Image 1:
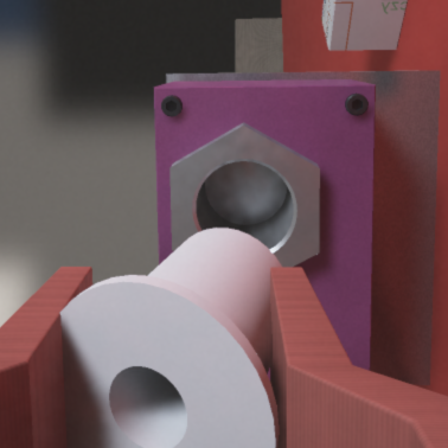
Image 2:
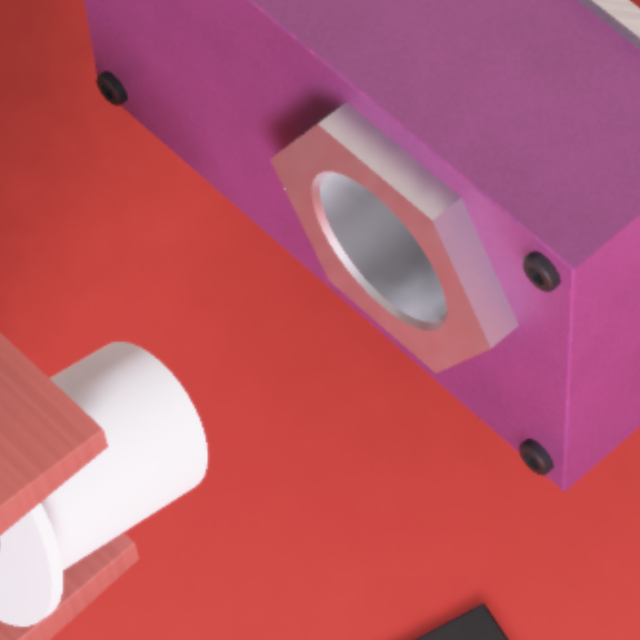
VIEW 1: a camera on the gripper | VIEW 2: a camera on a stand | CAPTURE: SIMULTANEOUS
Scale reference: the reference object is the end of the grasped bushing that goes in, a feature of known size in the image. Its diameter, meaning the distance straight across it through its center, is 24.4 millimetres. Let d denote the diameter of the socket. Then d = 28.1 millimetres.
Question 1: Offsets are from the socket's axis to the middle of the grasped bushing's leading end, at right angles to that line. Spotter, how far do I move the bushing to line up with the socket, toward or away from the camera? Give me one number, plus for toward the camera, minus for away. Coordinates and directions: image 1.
+1.3 mm
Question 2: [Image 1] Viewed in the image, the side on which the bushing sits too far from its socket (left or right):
Left
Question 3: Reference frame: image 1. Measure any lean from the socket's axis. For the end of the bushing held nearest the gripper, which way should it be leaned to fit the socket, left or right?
right
